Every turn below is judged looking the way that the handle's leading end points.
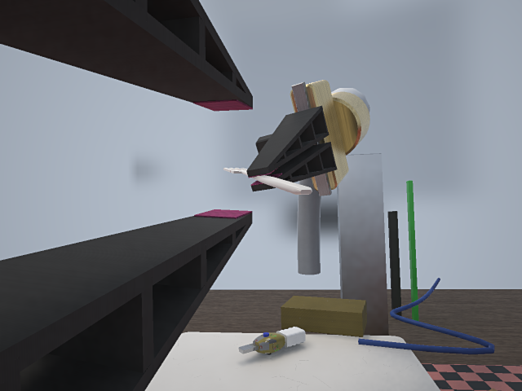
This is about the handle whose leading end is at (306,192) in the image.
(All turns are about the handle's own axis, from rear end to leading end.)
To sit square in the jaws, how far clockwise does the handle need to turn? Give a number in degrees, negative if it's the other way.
19
